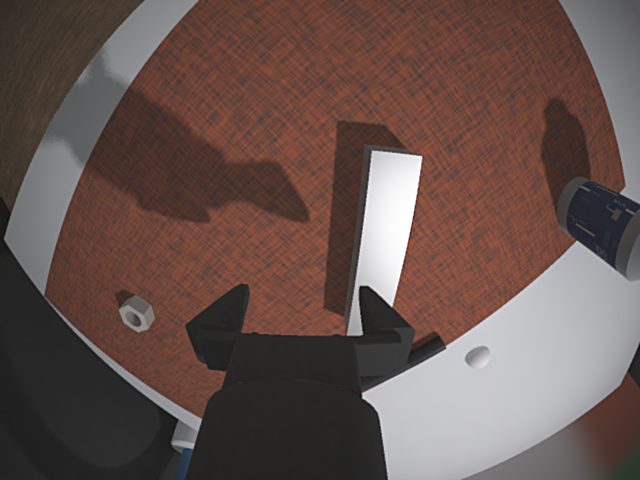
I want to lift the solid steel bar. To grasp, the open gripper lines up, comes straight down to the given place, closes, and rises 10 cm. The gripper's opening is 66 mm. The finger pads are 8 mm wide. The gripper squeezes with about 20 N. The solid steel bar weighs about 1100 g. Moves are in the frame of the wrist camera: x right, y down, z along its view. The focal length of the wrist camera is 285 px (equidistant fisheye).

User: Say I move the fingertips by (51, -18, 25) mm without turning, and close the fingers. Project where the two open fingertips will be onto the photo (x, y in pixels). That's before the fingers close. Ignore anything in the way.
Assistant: (332, 257) and (424, 257)

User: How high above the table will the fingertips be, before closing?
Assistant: 25 mm

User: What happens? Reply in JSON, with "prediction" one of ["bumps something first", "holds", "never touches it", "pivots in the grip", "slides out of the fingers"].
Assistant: {"prediction": "holds"}

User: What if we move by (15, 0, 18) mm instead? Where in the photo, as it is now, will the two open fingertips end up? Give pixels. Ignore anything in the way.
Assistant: (277, 285) and (376, 285)

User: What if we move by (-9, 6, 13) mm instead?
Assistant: (241, 294) and (342, 296)
